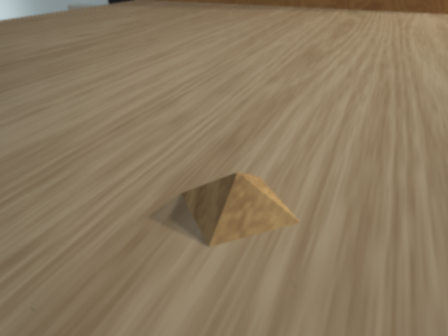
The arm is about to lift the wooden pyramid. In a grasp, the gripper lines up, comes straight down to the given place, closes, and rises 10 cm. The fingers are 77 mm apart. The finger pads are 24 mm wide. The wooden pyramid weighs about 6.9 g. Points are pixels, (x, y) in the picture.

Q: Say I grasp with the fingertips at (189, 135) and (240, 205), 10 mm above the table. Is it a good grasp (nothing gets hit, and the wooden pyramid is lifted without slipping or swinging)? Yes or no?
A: No
